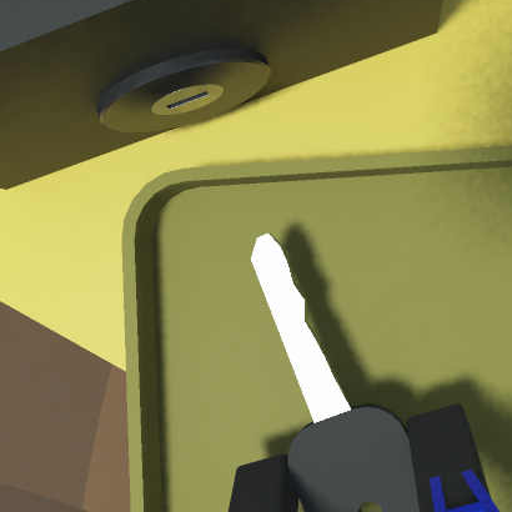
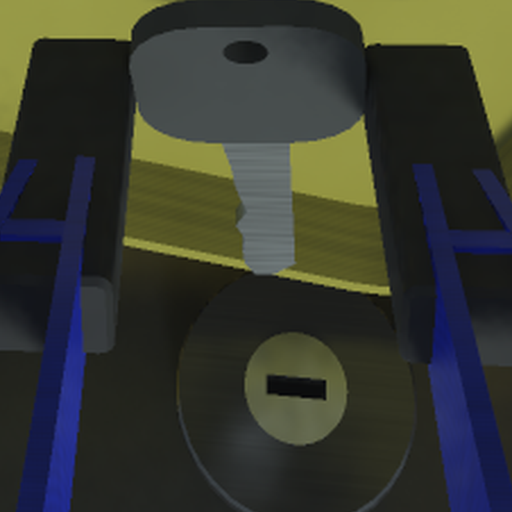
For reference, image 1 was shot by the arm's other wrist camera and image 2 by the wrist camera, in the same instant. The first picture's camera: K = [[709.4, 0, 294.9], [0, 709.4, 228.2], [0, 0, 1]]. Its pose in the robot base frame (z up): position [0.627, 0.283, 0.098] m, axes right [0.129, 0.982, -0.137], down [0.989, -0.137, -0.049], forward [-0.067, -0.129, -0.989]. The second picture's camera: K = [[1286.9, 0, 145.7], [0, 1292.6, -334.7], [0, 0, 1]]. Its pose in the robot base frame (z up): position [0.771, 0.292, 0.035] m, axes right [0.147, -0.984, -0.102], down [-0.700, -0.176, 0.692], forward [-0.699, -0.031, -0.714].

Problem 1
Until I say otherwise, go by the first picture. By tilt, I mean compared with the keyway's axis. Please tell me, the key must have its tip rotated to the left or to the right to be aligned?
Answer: To the right.

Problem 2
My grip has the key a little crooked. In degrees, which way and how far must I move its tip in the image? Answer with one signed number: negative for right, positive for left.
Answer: -3°

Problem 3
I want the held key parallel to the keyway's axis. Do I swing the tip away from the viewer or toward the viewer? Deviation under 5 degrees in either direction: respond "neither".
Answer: neither

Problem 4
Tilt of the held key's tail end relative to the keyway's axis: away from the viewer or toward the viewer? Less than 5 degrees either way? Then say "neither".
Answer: neither

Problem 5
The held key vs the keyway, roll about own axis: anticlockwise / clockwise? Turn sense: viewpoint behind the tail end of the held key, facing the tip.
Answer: Anticlockwise

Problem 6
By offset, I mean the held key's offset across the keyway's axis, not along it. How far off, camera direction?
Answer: 3 mm too far from the camera.

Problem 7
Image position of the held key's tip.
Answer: (264, 235)

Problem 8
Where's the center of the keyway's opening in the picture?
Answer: (187, 99)

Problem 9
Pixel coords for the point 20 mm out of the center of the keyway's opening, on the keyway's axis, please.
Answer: (222, 208)

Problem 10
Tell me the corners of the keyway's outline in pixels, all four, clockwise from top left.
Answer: (165, 105), (206, 90), (209, 94), (170, 108)

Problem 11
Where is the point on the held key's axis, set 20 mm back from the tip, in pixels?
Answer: (305, 342)

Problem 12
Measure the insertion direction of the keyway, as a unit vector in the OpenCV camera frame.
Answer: [-0.31, -0.95, 0.09]

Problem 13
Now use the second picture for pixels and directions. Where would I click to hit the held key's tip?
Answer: (264, 266)

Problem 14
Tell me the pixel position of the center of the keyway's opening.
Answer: (295, 387)

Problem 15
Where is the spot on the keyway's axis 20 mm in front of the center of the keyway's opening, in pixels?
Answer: (302, 329)

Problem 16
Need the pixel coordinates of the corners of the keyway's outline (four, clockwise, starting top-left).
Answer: (266, 374), (325, 379), (325, 400), (265, 394)

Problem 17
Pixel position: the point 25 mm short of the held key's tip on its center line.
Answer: (256, 167)

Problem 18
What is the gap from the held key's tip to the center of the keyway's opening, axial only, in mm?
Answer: 26

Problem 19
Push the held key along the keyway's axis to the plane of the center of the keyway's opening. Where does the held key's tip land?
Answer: (259, 347)

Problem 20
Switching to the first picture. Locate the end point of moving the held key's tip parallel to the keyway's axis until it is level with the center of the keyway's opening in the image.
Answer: (219, 96)

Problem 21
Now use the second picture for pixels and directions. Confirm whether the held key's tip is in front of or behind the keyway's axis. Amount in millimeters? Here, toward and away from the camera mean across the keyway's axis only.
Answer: 4 mm behind

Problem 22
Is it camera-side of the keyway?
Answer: No.
